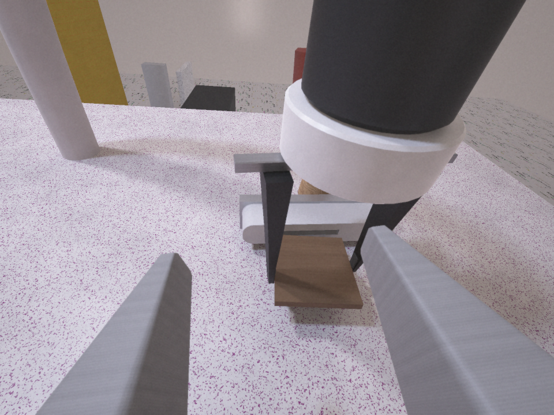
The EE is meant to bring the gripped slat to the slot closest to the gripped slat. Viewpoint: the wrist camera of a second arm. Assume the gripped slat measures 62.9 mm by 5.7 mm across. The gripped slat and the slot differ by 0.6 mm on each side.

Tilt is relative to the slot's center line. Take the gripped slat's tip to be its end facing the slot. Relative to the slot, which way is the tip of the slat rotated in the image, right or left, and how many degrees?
Right, 4 degrees
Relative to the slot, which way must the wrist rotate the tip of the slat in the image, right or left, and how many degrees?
Left, 4 degrees
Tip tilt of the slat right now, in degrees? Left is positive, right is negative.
-4°
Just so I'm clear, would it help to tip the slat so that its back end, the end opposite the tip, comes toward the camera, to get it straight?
No
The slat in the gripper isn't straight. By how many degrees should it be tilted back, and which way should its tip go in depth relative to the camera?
7°, tip toward the camera
